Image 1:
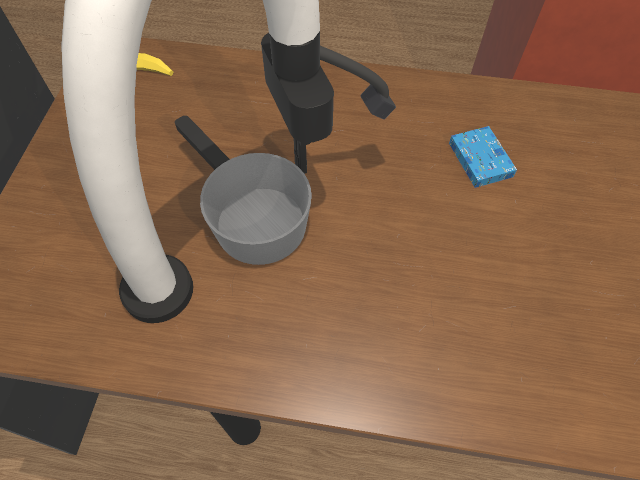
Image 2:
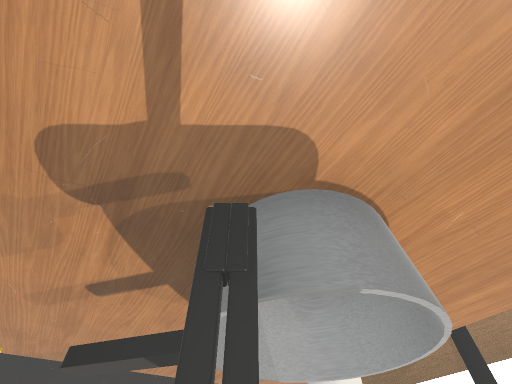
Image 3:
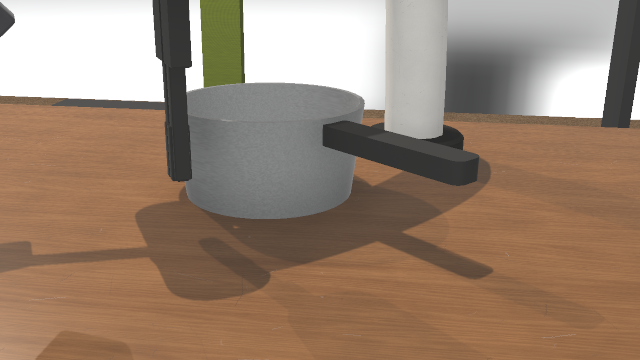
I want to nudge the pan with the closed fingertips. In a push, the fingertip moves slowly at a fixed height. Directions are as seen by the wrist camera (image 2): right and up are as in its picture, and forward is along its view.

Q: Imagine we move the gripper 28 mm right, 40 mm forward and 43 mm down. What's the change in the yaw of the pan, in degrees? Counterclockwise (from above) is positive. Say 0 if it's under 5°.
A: 0

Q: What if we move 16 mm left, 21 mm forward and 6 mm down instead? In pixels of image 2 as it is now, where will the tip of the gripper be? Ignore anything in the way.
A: (206, 220)

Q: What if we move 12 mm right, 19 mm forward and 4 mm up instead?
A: (256, 201)

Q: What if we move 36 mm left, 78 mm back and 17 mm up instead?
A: (10, 151)
